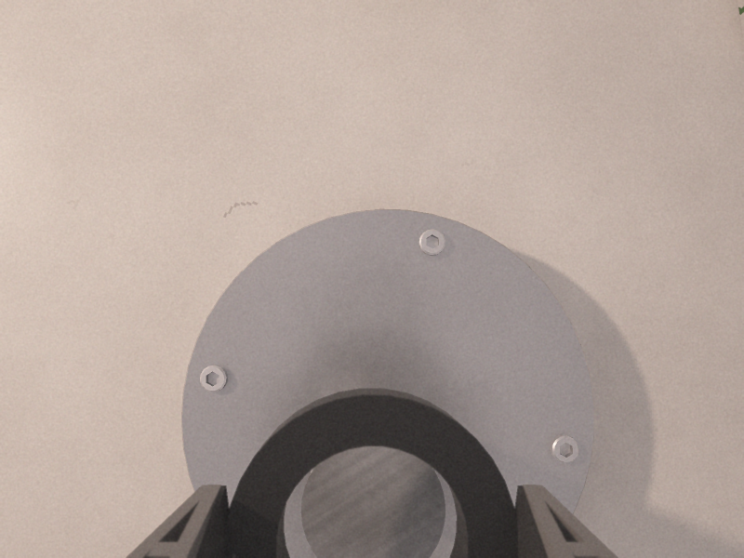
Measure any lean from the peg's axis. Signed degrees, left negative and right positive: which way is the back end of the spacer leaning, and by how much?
+2°
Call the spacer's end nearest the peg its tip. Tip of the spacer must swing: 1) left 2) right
2
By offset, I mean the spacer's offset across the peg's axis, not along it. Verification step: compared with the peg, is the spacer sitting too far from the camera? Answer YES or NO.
NO
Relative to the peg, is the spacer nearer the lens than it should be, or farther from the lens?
Nearer
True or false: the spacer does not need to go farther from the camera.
False
